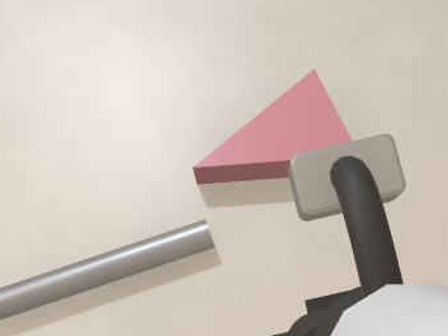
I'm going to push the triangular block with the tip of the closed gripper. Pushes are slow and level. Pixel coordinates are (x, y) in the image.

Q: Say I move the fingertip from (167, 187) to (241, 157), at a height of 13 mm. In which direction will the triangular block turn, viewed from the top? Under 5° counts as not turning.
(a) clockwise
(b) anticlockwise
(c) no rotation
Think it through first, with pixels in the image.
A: In the image, it goes mostly right.
The center of mass is at (289, 138).
The push's line passes through the center of mass.
Pushing right, through the center of mass, slides it with almost no turn.
Answer: c
